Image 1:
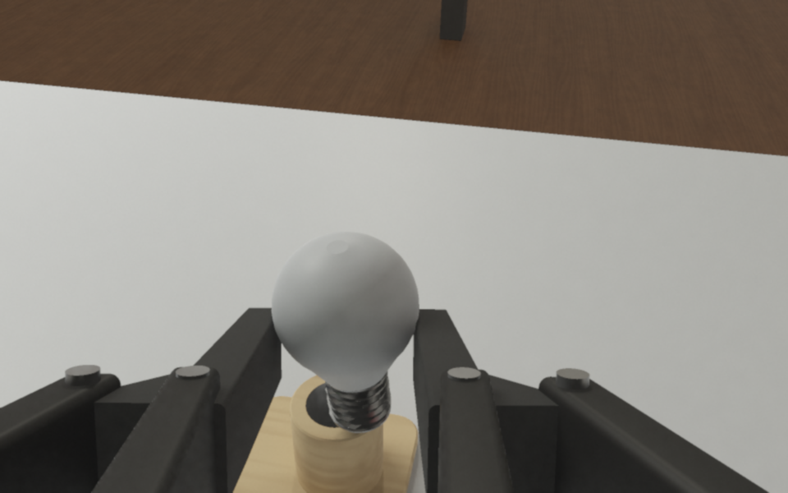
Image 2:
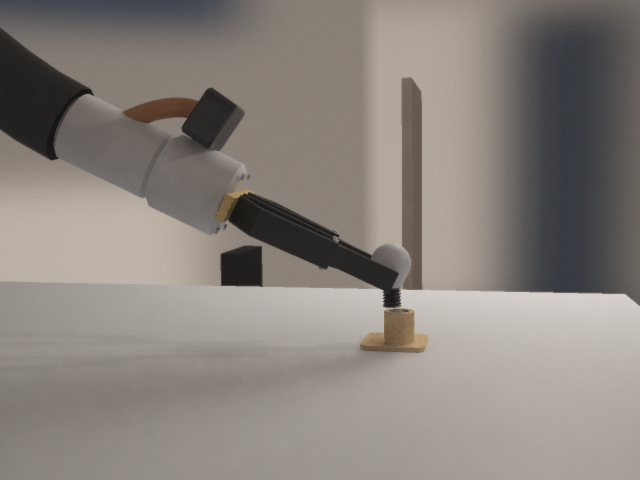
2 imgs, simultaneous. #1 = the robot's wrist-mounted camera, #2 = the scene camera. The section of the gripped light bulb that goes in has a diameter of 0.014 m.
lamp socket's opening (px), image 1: (336, 403)
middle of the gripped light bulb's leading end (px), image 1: (361, 409)
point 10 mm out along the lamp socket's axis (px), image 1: (335, 372)
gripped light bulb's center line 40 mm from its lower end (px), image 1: (340, 270)
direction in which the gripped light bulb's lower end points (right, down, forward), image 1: [0.07, 0.79, 0.60]
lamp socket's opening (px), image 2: (399, 310)
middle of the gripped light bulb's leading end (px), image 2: (392, 306)
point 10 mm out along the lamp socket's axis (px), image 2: (399, 297)
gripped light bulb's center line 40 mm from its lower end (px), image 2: (390, 251)
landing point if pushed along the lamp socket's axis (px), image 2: (392, 312)
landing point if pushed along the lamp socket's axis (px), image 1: (361, 421)

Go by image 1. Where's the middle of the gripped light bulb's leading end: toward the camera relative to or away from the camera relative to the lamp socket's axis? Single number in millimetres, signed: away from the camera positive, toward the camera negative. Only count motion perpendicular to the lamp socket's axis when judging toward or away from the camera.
-5.8

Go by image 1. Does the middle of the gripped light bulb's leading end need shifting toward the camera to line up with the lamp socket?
no

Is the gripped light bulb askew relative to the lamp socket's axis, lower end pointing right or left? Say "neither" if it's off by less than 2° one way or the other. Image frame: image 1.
right

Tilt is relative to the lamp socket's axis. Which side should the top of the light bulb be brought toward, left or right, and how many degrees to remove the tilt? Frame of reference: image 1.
Right, 4.9°

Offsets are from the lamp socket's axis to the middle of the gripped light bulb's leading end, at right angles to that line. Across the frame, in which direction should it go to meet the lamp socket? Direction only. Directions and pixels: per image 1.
left

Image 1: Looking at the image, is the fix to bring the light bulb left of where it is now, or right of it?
The fix is to bring it left.

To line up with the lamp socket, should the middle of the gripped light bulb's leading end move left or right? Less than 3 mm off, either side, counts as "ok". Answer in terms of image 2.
right
